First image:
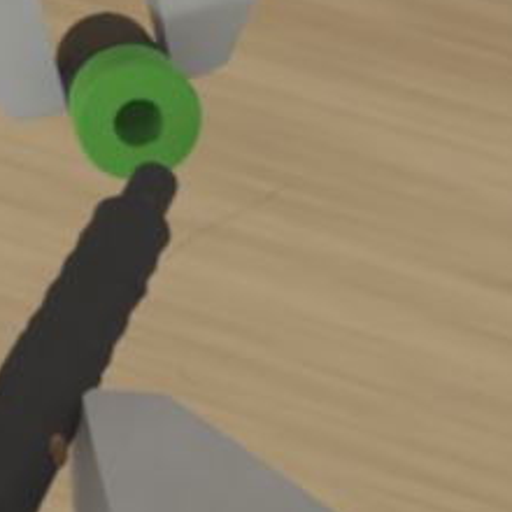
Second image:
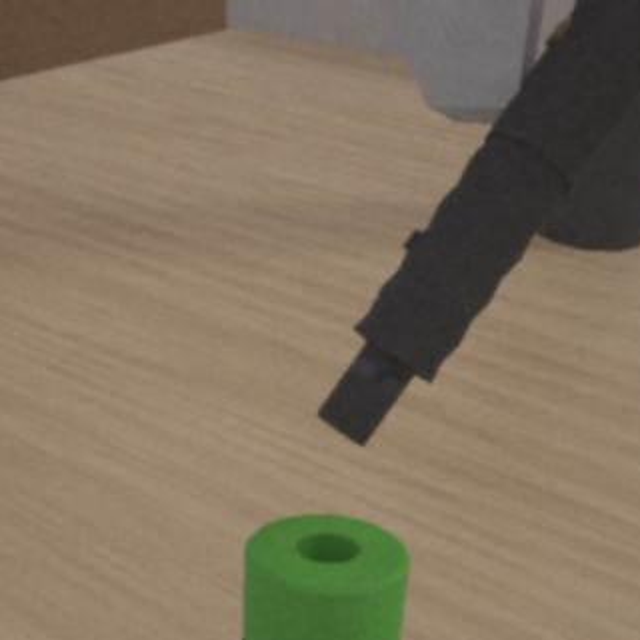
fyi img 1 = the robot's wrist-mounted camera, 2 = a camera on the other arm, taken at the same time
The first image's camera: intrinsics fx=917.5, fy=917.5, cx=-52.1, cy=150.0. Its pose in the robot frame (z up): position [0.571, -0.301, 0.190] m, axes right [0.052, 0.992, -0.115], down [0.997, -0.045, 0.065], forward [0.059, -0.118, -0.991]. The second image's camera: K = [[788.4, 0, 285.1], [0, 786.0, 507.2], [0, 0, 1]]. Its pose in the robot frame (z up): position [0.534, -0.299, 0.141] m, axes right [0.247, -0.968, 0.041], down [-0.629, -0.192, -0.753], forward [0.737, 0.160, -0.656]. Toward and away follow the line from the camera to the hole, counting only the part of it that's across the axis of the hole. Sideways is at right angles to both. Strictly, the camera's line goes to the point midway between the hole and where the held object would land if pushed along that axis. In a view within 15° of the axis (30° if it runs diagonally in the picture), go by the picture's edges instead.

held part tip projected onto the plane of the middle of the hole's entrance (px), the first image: (140, 150)
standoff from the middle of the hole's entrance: 8 mm
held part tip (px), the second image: (339, 431)
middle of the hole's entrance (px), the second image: (327, 547)
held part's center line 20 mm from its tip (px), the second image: (513, 184)
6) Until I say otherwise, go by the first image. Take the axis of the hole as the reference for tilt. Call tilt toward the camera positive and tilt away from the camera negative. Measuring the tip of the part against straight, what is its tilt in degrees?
+5°
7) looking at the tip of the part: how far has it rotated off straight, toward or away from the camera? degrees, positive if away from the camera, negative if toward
-5°
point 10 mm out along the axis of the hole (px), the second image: (336, 414)
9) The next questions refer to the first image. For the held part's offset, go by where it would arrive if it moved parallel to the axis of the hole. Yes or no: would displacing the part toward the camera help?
Yes
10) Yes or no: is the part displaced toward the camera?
No
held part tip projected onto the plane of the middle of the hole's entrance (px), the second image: (332, 530)
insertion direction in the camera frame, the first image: [0.03, -0.33, 0.94]
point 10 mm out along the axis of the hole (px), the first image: (158, 158)
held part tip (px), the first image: (156, 179)
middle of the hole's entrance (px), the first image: (139, 123)
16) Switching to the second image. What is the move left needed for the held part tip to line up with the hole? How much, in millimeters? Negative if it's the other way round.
0
